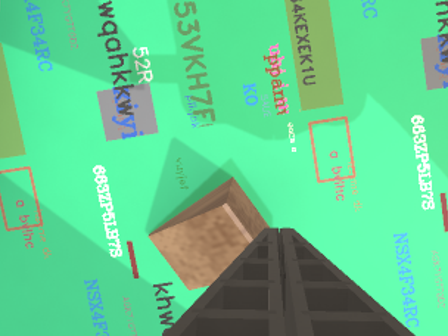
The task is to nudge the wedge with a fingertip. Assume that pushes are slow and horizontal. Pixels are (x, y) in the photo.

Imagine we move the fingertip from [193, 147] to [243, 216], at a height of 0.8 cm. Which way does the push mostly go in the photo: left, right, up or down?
down

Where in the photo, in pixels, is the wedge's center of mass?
[220, 235]

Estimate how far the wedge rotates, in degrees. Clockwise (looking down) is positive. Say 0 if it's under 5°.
49
